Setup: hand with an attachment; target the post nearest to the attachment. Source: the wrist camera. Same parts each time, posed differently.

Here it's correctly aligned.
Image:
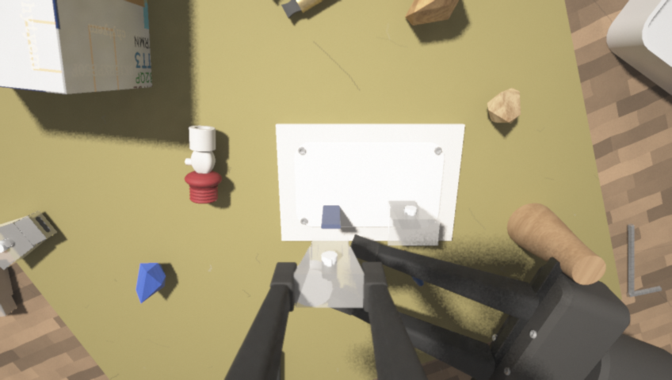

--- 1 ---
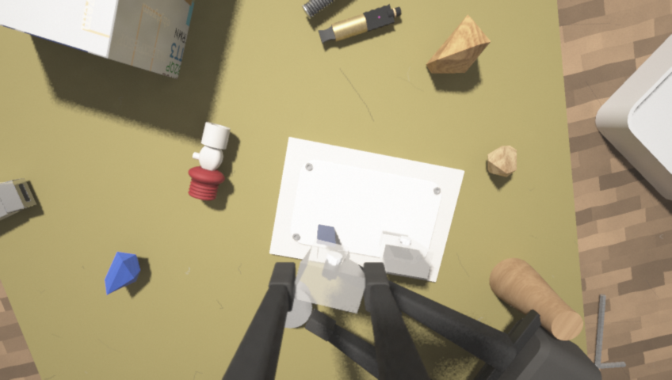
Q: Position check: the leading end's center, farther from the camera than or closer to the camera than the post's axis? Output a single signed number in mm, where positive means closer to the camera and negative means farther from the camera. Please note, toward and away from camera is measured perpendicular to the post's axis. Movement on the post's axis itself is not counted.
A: 4

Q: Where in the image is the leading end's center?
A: (329, 251)

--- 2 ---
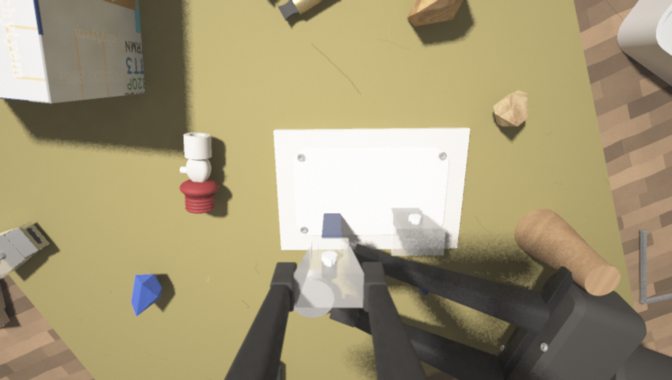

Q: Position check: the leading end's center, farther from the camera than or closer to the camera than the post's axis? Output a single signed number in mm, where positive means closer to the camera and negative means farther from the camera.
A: 2

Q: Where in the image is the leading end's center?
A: (330, 246)

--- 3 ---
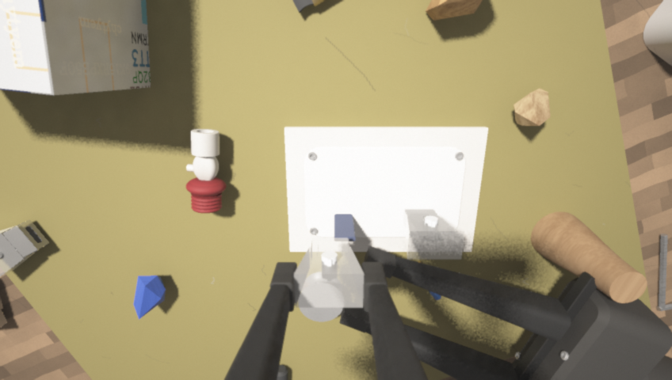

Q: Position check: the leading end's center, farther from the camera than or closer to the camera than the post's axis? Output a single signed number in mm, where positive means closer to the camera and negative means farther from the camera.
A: 0

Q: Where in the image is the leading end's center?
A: (330, 246)

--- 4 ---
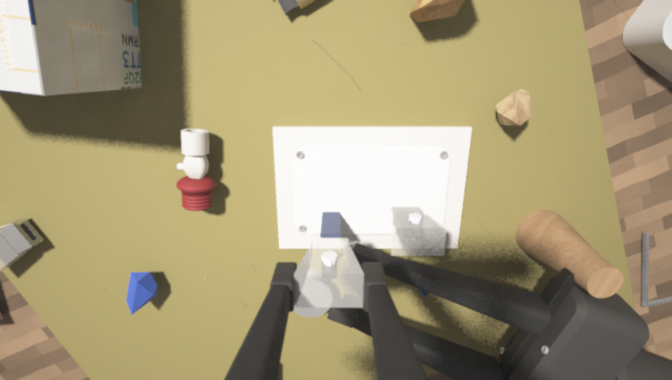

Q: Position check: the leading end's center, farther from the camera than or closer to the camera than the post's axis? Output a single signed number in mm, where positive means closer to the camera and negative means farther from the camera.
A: 0

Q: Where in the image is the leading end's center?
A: (330, 246)
